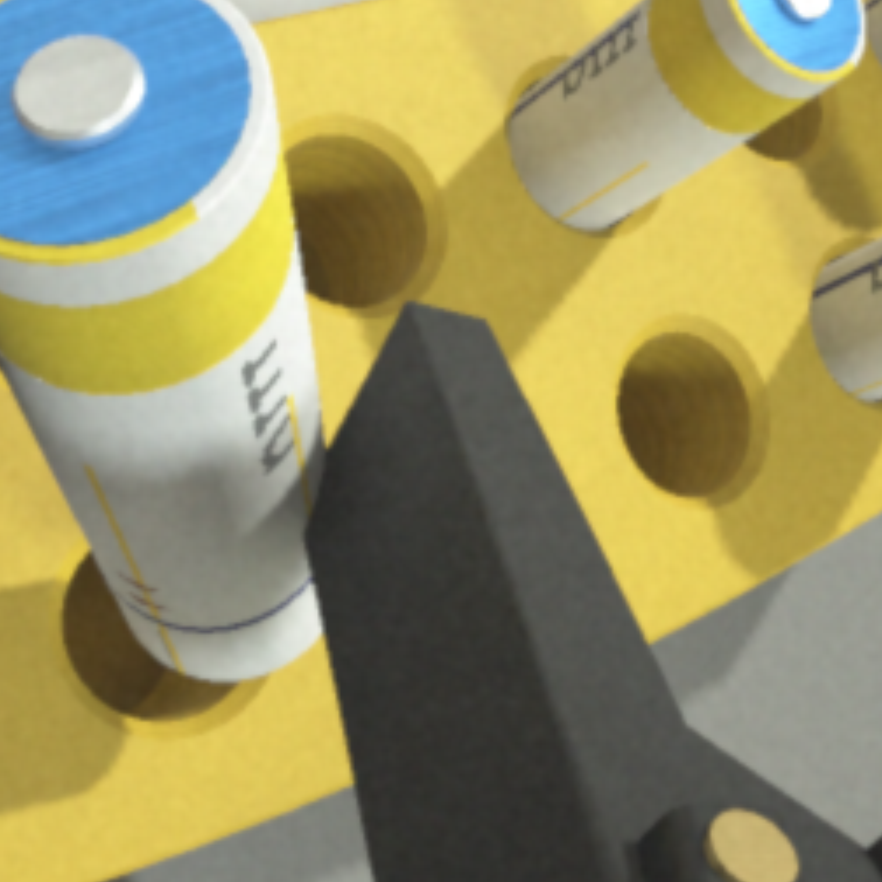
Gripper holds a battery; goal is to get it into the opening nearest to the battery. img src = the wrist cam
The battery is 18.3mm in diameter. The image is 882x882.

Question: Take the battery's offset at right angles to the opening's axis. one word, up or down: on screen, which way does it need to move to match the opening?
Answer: down
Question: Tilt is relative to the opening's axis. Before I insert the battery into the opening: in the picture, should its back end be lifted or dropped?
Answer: Dropped
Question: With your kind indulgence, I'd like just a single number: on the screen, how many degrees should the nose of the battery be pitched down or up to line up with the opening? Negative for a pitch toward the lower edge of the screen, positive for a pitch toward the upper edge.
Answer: +21°
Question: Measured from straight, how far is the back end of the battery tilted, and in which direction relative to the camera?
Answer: 23°, toward the camera
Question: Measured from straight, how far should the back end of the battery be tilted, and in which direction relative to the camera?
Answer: 23°, away from the camera
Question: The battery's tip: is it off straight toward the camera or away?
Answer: Away, by 23°.
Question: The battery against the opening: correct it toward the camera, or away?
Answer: toward the camera
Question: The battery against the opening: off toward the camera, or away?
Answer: away
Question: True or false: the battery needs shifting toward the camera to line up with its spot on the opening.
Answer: True
